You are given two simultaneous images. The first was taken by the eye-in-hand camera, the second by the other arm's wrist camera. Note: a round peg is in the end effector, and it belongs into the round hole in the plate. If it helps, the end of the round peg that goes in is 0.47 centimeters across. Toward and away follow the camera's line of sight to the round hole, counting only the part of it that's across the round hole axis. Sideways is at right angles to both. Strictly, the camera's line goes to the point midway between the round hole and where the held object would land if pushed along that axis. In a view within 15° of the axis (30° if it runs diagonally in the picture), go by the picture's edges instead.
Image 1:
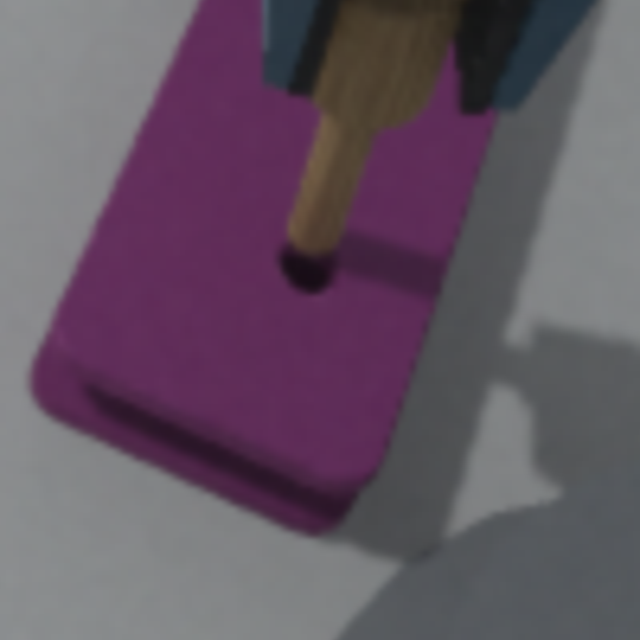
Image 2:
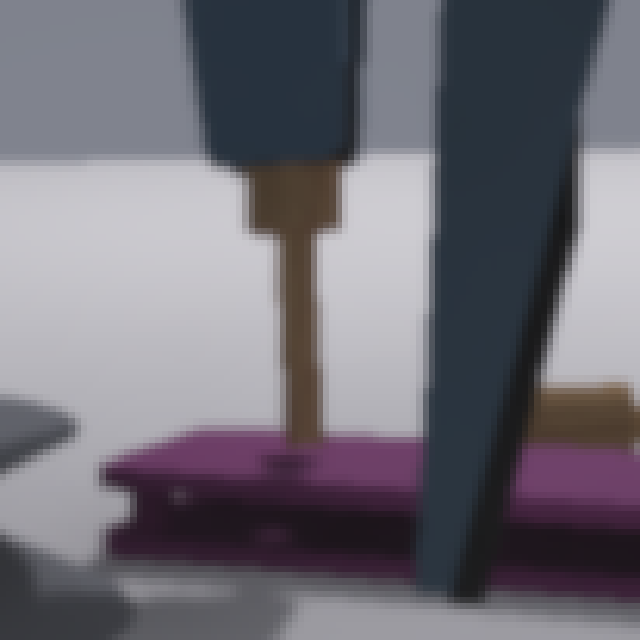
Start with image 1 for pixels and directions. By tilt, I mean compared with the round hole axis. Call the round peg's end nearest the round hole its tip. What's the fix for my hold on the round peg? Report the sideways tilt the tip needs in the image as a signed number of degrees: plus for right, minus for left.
-6°

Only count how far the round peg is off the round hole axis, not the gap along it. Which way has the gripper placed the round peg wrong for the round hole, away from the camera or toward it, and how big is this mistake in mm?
Away from the camera, 2 mm.

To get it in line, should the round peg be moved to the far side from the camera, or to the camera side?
To the camera side, 2 mm.

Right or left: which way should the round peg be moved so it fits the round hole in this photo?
right

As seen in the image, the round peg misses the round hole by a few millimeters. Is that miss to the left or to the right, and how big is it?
To the left, 1 mm

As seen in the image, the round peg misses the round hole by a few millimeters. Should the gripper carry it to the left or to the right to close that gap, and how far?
To the right, 1 mm

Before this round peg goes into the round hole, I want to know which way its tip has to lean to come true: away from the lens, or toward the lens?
Toward the lens

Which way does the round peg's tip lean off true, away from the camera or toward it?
Away
